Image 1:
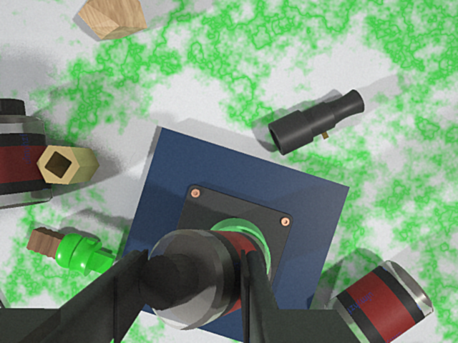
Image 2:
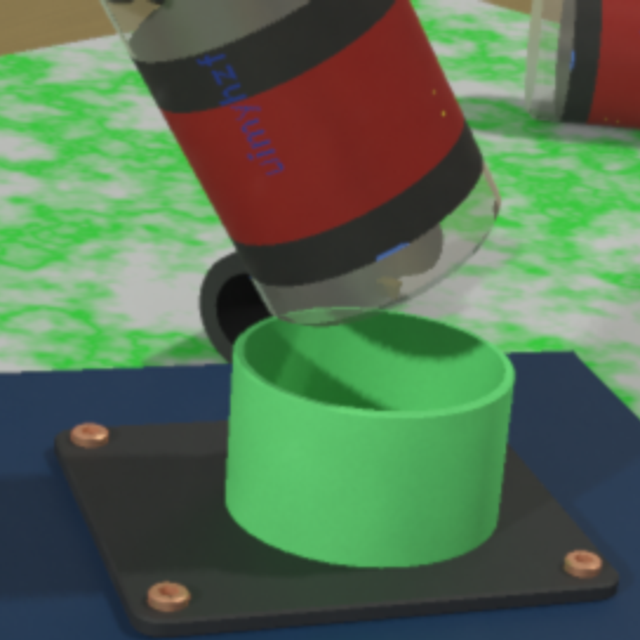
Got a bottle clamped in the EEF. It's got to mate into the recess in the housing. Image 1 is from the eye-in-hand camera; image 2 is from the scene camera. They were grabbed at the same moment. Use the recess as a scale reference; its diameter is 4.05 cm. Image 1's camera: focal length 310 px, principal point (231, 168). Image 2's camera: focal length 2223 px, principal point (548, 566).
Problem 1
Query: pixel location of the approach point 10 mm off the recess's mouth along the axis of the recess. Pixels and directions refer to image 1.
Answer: (235, 266)
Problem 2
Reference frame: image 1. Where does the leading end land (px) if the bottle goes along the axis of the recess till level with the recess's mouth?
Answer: (238, 258)
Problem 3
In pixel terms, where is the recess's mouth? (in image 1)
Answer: (235, 260)
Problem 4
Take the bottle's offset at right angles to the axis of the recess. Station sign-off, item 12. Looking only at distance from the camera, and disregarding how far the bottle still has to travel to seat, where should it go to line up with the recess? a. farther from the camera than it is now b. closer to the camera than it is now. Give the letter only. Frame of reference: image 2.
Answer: b
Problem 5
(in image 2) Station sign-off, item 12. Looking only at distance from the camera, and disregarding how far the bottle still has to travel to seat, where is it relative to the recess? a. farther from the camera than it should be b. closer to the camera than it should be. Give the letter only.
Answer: a
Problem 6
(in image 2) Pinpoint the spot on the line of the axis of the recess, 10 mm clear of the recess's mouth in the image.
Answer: (380, 296)
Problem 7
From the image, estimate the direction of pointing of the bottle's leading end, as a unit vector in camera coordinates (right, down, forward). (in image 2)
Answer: [0.39, 0.76, 0.52]
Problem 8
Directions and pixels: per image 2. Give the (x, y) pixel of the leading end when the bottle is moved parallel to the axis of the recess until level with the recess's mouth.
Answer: (380, 352)
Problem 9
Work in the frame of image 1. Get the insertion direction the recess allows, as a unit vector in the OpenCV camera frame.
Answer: [0.00, -0.03, 1.00]
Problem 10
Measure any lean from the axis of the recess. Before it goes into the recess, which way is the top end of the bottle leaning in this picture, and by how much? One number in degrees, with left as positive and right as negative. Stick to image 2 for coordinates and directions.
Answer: 30°
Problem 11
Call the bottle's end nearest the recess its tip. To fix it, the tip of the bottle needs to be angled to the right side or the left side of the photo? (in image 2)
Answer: It needs to be angled to the left side.
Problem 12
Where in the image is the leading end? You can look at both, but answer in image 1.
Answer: (239, 266)
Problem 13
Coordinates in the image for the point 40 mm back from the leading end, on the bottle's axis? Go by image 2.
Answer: (269, 24)
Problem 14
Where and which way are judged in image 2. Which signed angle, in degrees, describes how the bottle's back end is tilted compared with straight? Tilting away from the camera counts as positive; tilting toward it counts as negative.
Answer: -7°
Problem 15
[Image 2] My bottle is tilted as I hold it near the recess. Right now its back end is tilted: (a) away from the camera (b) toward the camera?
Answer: b
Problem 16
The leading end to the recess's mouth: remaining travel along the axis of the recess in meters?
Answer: 0.015 m
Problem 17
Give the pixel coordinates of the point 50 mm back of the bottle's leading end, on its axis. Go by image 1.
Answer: (188, 276)
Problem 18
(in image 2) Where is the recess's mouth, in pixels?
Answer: (375, 358)
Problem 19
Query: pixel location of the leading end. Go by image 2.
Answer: (388, 259)
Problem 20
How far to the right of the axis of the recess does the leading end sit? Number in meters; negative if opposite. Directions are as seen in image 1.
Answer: 0.002
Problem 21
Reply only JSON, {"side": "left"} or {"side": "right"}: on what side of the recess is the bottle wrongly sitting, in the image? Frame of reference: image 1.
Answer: {"side": "right"}
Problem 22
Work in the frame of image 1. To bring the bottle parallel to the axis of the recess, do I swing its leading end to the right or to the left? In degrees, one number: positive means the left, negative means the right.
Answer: 26
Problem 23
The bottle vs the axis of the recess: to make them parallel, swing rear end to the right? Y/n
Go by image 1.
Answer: Yes
